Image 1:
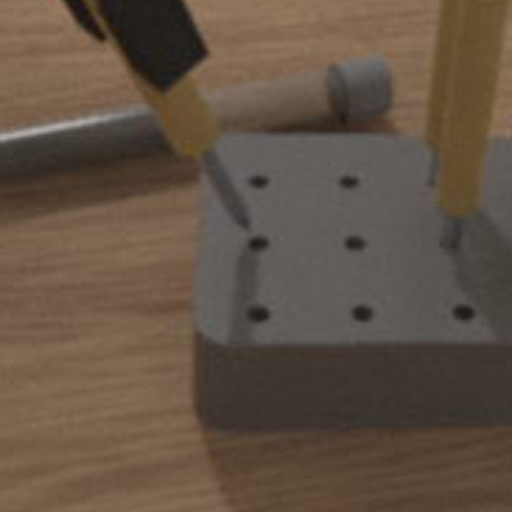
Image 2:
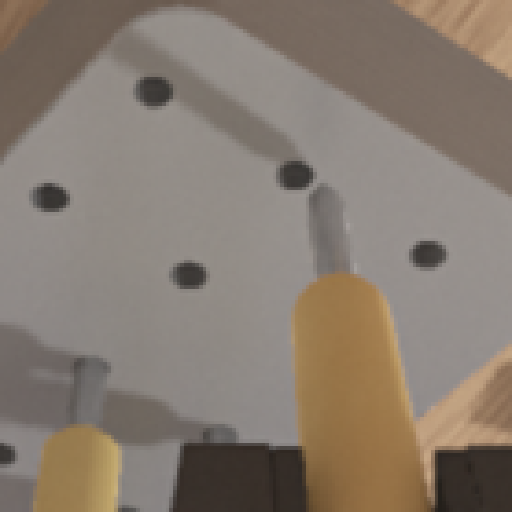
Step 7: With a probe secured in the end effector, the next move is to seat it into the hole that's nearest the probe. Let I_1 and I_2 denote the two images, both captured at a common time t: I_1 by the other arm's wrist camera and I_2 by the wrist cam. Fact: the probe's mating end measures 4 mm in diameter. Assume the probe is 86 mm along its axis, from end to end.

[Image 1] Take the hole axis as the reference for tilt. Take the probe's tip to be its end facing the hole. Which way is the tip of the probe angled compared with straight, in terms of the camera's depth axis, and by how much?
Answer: Away from the camera, 15.9°

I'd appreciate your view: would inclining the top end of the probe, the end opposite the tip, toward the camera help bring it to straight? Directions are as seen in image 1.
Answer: No

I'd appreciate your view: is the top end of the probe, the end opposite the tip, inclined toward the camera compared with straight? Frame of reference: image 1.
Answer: Yes

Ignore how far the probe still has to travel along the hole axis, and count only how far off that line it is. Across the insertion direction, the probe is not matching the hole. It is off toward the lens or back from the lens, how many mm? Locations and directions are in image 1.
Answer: Back from the lens, 2 mm.

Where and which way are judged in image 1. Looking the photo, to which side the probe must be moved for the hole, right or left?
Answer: Right

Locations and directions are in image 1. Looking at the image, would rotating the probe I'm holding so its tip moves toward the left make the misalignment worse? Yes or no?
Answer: No

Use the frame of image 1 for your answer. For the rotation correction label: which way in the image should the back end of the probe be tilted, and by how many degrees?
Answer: Right, 18.7°

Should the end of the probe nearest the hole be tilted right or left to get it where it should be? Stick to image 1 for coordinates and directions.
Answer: left
